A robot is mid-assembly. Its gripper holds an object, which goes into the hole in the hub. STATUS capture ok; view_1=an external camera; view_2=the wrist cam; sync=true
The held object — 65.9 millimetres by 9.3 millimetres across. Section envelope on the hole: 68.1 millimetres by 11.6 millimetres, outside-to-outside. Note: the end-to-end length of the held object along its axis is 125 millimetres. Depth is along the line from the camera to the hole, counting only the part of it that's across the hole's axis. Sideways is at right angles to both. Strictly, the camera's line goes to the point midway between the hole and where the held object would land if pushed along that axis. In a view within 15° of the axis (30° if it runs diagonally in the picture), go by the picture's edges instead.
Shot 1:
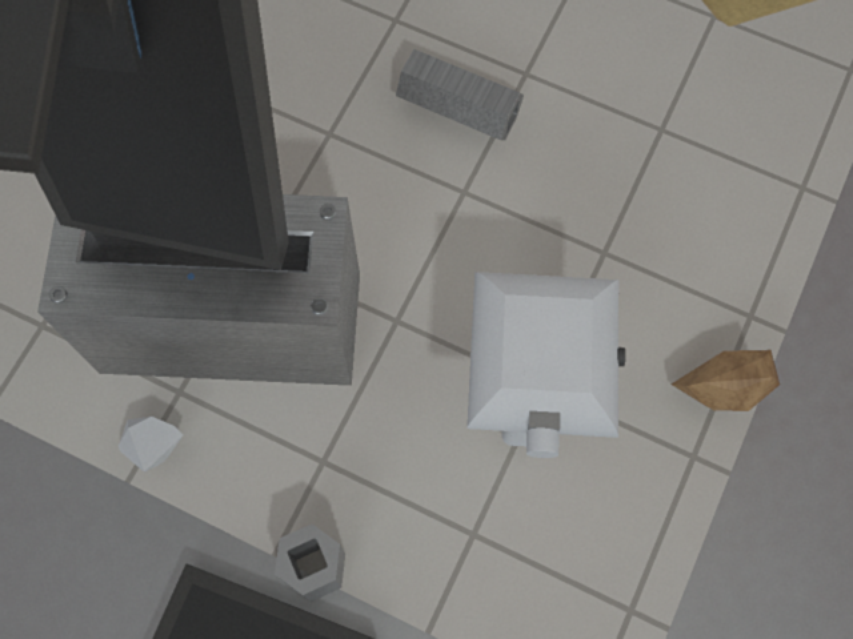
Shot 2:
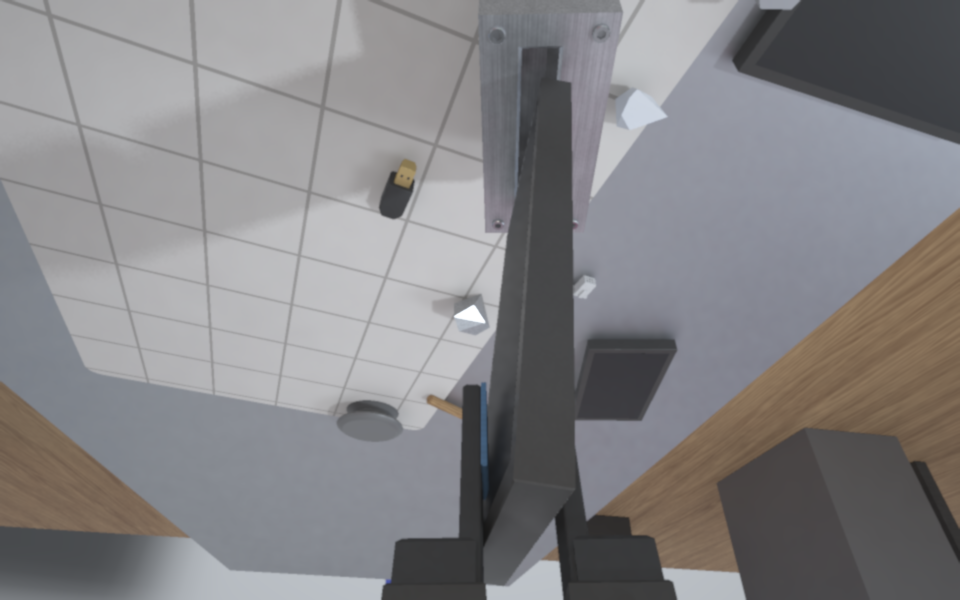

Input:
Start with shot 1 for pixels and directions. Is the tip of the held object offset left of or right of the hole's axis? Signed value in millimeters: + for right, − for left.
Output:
-3.4
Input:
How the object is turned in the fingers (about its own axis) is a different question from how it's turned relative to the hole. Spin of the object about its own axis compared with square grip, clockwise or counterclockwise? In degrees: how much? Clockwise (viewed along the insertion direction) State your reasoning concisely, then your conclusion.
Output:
Across its tip, its midline runs from [66, 212] to [285, 256]
Square in the fingers, that would run from [61, 227] to [288, 241]
So it's rolled about 9° clockwise
Final answer: clockwise, 9°
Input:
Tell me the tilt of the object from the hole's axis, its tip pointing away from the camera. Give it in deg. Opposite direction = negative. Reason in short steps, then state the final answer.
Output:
Tip at [175, 234]
50 mm back along its center line: [144, 139]
If it were straight, that would be at [130, 153]
The difference has a component of 7.1 px farther from the camera
At about 3.5 px/mm, that's 7.1 / 3.5 = 2.0 mm
Its rear end leans asin(2.0 / 50) = 2° that way, so its tip points closer to the camera
Final answer: -2
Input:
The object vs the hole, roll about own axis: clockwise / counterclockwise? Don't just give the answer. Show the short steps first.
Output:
Across its tip, its midline runs from [66, 212] to [285, 256]
Matched to the hole, that would run from [61, 226] to [287, 242]
So it's rolled about 9° clockwise
Final answer: clockwise
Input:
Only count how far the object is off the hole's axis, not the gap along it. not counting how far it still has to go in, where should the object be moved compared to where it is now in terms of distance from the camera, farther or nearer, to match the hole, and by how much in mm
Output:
nearer, 2.4 mm
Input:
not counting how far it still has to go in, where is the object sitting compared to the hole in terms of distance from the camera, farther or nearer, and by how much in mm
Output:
farther, 2.4 mm
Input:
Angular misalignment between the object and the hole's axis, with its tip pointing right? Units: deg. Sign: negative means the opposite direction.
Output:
-5
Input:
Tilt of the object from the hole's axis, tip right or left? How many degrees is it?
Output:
left, 5°
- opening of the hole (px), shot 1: [195, 247]
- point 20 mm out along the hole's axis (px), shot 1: [180, 219]
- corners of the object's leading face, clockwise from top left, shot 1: [71, 198], [288, 243], [281, 270], [60, 225]
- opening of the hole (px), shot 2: [534, 144]
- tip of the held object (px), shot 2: [534, 169]
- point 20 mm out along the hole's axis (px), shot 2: [537, 181]
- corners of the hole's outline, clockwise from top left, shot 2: [521, 49], [560, 49], [544, 215], [516, 215]
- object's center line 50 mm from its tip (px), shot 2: [527, 270]
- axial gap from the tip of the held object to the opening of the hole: 8.5 mm
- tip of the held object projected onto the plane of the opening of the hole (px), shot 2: [533, 154]
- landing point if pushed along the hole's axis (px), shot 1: [181, 245]
